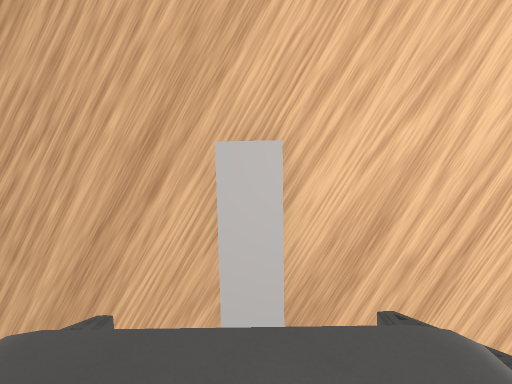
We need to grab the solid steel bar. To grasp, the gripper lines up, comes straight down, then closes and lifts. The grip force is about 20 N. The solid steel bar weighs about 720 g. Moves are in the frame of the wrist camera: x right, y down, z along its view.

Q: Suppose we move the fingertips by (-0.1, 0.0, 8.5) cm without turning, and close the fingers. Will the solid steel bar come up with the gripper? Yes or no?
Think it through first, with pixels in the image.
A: Open fingertips: (167, 272) and (327, 268)
Their height above the table: 2.2 cm
Way in: clear.
Between the pads: nothing. They close 0.8 cm short of it.
Answer: No
